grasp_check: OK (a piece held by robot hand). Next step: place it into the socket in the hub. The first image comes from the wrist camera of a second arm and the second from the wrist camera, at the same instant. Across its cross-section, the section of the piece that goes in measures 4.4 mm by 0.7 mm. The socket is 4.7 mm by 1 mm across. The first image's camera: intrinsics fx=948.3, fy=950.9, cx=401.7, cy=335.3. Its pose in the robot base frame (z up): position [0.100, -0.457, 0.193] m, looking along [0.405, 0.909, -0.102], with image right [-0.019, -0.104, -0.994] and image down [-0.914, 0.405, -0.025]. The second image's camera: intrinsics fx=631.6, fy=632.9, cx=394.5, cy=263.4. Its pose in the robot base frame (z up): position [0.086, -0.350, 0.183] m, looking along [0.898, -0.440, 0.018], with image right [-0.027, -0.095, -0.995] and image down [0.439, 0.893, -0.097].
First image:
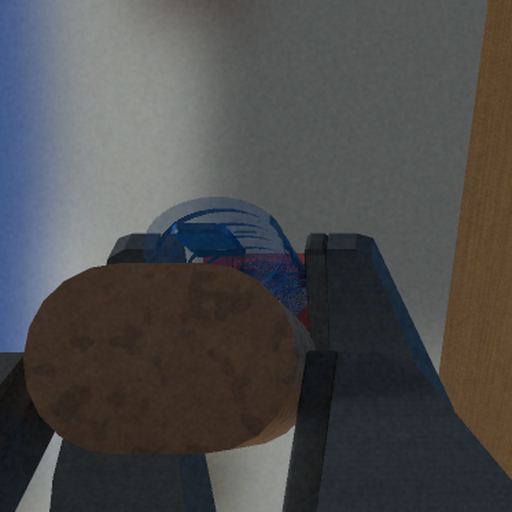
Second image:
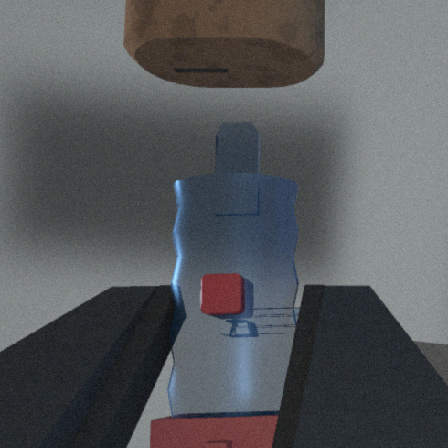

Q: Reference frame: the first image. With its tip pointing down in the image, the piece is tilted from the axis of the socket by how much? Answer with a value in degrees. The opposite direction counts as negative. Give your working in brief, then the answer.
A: Tip at (195, 225)
10 mm back along its center line: (221, 253)
If it were straight, that would be at (219, 248)
The difference has a component of 5.3 px down in the image
At about 10.95 px/mm, that's 5.3 / 10.95 = 0.5 mm
Its rear end leans asin(0.5 / 10) = 3° that way, so its tip points up in the image
=> -3

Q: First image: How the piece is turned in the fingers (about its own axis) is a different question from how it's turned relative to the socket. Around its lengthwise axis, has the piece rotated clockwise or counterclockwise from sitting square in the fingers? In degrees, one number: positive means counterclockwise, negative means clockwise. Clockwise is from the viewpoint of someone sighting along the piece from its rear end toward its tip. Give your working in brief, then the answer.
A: Across its tip, its midline runs from (176, 226) to (214, 225)
Square in the fingers, that would run from (176, 226) to (214, 225)
So it's rolled about 0°
=> 0

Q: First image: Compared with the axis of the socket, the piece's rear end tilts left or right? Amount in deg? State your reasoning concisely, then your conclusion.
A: Tip at (195, 225)
10 mm back along its center line: (221, 253)
If it were straight, that would be at (219, 248)
The difference has a component of 2.4 px right
At about 11.05 px/mm, that's 2.4 / 11.05 = 0.2 mm
Its rear end leans asin(0.2 / 10) = 1° that way, so its tip points left
=> Right, 1°

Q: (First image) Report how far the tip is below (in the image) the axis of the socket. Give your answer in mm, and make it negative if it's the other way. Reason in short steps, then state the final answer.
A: Tip at (195, 225), socket at (180, 356)
Gap along the axis ≈ 1.0 mm
Pushed straight in, it lands at (192, 223)
Its miss has a component of 133.1 px up in the image
Scale that way ≈ 12.67 px/mm
Offset = 133.1 / 12.67 = 10.5 mm
=> -10.5

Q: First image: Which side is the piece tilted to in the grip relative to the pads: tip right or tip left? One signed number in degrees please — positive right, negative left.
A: -1

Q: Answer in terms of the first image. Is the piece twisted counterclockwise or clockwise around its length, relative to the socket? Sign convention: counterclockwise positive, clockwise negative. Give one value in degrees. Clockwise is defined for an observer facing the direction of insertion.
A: 0
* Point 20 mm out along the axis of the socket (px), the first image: (227, 369)
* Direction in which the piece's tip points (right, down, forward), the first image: [-0.02, -0.14, -0.99]
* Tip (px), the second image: (237, 123)
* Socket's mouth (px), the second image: (201, 70)
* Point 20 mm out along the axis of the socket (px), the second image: (194, 299)
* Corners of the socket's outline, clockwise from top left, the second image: (173, 68), (227, 68), (229, 72), (176, 73)
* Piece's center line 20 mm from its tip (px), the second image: (235, 316)
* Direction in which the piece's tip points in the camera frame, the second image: [-0.03, -0.98, 0.17]
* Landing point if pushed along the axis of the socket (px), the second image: (238, 113)

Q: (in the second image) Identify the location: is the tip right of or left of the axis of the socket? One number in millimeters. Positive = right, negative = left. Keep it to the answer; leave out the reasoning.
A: 3.4

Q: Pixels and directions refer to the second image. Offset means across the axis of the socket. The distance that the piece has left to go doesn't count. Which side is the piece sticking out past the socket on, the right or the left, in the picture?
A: right
